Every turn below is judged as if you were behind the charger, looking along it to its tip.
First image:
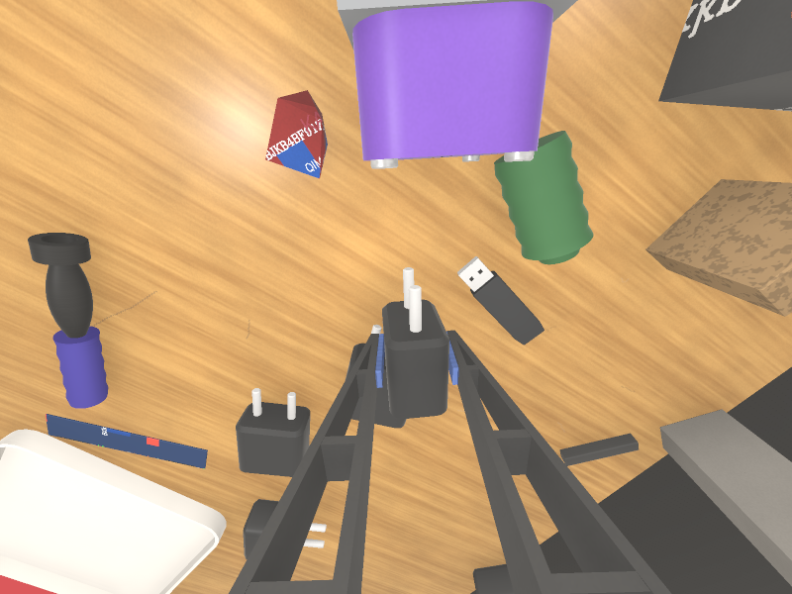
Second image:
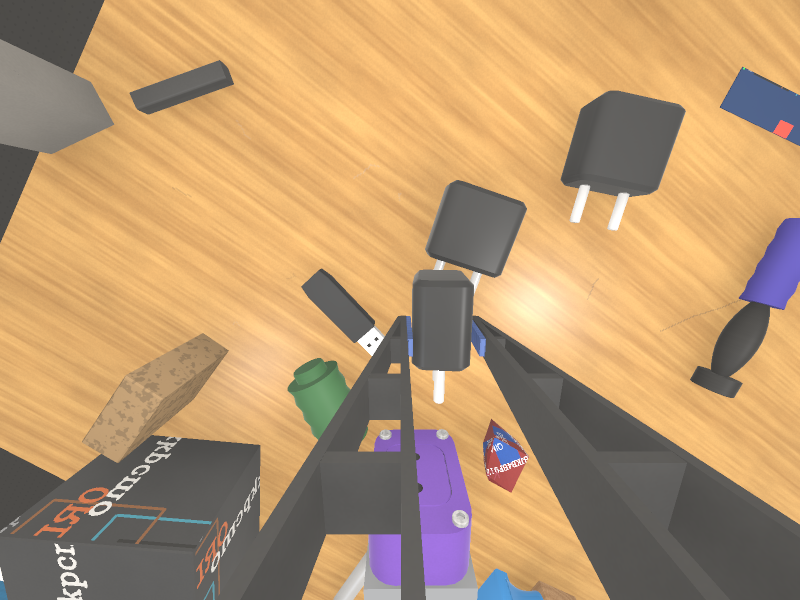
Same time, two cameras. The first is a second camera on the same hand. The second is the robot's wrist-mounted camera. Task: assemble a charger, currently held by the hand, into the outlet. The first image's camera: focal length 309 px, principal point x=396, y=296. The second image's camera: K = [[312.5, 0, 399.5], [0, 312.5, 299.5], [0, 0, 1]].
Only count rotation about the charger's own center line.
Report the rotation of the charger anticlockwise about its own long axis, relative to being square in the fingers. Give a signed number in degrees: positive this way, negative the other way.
-5
